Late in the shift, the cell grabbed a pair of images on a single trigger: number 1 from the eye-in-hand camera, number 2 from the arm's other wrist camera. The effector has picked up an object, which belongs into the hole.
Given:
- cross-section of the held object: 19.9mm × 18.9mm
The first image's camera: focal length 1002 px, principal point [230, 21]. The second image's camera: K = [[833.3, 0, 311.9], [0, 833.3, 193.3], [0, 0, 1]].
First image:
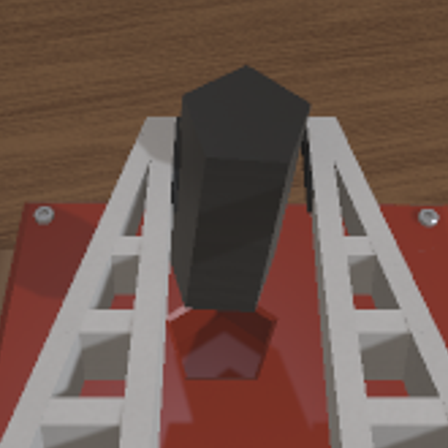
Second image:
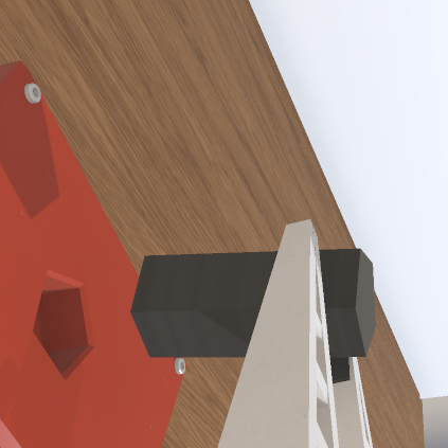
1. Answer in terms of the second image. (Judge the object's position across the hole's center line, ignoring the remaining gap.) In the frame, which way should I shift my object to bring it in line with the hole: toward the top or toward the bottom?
bottom

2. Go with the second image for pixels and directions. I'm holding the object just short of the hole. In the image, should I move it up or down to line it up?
down

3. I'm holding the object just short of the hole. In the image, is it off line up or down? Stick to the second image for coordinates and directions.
up

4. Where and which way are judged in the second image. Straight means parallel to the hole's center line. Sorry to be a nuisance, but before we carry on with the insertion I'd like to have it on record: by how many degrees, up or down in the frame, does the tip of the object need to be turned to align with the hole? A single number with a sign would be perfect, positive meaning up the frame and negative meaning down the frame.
-7°

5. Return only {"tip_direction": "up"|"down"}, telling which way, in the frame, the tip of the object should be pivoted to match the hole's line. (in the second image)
{"tip_direction": "down"}

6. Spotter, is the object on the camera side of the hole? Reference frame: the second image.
No

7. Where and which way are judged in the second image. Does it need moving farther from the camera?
No.
